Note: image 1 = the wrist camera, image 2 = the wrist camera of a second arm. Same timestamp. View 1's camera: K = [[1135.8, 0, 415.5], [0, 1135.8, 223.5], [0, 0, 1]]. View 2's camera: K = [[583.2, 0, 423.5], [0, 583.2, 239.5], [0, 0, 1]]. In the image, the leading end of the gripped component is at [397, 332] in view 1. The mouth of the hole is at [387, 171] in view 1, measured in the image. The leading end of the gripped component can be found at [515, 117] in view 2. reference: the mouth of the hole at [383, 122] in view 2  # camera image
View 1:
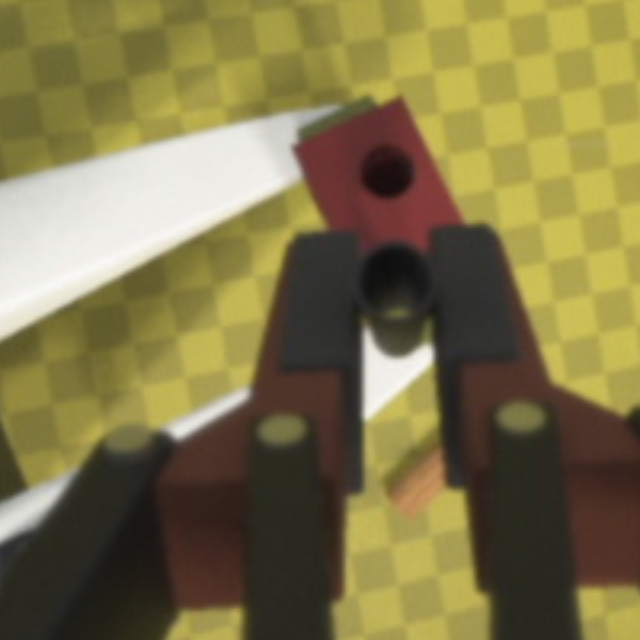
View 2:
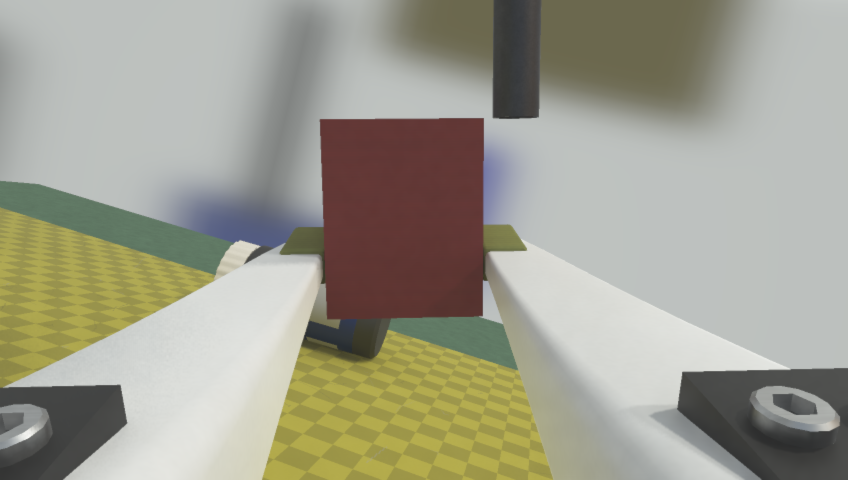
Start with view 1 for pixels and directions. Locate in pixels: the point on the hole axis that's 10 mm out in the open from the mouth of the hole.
[386, 159]

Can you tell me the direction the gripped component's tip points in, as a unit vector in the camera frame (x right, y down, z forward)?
[-0.01, 0.17, 0.98]

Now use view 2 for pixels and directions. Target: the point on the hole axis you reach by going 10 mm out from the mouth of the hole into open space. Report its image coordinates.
[382, 75]

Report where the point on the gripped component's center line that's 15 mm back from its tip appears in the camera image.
[516, 40]

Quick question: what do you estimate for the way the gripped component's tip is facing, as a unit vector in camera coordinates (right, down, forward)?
[0.01, 0.99, 0.15]

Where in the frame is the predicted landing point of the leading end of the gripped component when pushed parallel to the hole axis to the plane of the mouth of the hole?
[515, 118]

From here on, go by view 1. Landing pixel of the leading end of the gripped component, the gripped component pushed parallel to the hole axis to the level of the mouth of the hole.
[397, 332]

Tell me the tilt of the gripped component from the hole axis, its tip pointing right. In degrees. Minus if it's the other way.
0

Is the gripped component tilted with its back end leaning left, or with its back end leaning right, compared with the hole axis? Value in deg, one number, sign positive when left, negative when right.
0

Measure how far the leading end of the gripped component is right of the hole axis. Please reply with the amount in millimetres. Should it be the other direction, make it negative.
+2

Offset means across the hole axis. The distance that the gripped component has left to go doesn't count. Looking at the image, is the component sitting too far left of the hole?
No

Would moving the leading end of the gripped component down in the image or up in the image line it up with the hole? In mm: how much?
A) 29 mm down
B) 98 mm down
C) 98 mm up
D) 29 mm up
D

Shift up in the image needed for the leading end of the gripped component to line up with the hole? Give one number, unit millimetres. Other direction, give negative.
+29

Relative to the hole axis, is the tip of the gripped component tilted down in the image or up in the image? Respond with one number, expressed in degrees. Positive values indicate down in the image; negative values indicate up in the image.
0

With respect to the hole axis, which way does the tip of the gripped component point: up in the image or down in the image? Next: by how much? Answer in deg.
0°

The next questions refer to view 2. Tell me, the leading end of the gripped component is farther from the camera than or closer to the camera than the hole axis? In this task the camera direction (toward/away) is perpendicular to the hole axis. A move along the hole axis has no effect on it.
Closer

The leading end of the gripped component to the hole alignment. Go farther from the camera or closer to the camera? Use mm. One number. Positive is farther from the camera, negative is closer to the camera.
+9

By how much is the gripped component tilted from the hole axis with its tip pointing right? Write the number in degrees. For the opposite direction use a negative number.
0

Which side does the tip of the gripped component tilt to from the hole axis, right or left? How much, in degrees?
0°
